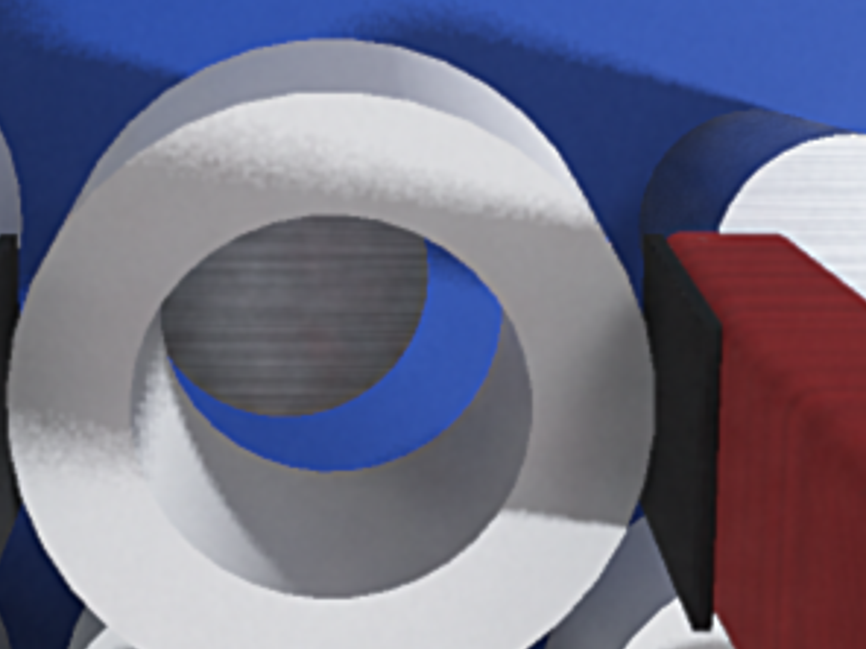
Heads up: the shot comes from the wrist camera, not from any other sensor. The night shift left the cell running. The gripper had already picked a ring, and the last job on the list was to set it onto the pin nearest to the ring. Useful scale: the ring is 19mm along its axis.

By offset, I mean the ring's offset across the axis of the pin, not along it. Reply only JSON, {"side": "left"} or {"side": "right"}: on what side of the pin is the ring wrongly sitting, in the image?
{"side": "right"}
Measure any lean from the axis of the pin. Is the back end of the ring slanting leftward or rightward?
It slants leftward.
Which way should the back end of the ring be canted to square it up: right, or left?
It should be canted right.
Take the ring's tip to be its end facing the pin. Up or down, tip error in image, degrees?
Up 8°
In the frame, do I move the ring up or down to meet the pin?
up
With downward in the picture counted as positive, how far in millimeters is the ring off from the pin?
+1.3 mm
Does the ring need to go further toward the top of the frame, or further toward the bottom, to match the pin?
Further toward the top
